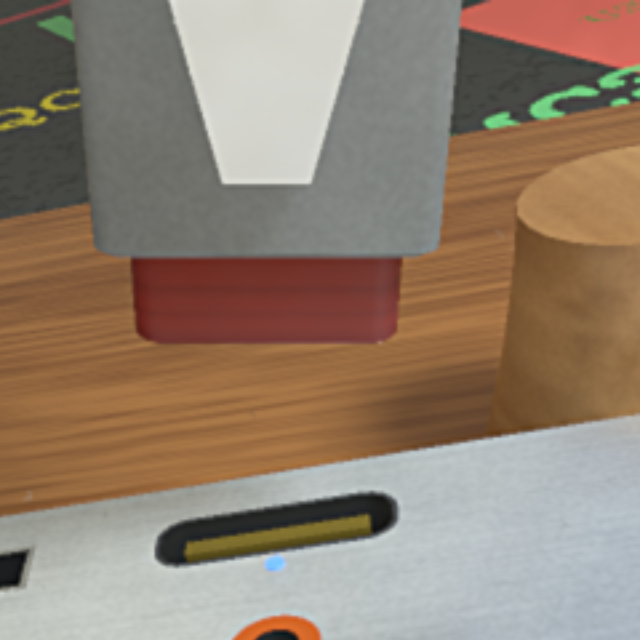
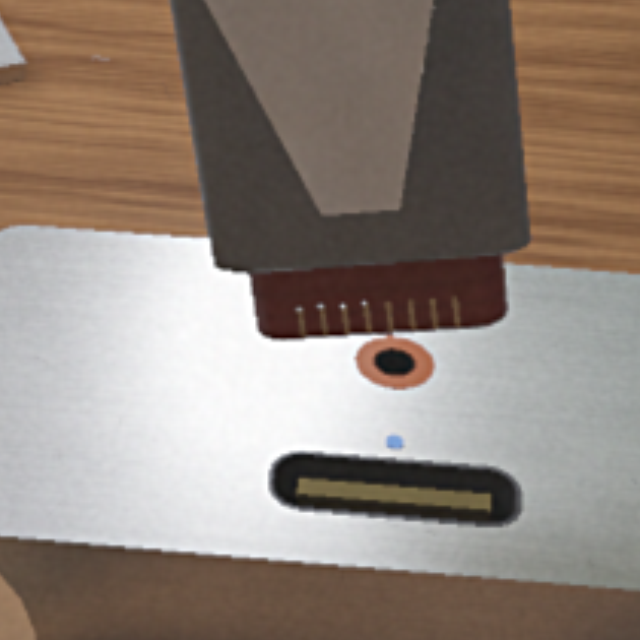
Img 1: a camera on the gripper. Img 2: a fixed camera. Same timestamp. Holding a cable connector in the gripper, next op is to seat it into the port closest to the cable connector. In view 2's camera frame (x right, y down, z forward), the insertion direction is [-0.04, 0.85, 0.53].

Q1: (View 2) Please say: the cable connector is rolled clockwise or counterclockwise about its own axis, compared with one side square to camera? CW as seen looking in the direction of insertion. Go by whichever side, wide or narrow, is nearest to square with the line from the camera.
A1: clockwise

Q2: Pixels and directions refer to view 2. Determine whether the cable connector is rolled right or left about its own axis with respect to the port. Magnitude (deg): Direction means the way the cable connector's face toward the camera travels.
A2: 0°

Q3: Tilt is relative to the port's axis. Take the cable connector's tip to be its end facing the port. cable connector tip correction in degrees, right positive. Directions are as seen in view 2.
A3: -11

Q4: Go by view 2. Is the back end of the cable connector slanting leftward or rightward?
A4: It slants leftward.

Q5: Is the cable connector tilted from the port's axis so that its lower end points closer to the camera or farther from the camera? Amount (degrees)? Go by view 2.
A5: closer, 3°

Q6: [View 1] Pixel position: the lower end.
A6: (266, 325)

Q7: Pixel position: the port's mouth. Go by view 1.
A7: (275, 528)

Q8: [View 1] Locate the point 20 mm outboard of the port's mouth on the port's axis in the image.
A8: (237, 359)

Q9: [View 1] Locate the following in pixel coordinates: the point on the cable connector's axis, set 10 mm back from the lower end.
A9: (266, 225)

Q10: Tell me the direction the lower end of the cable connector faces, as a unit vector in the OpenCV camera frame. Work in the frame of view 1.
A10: [0.00, 0.74, 0.68]

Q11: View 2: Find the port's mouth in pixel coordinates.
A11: (394, 488)

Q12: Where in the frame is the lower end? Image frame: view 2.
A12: (381, 314)

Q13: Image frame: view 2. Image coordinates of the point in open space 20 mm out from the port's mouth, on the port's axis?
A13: (413, 339)

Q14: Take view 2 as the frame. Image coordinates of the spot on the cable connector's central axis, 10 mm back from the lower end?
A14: (370, 228)

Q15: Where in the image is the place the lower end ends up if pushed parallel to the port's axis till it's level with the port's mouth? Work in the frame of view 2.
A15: (361, 486)

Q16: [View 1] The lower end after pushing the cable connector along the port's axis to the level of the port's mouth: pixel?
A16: (306, 523)

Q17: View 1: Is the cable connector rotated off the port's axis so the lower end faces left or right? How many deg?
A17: left, 10°
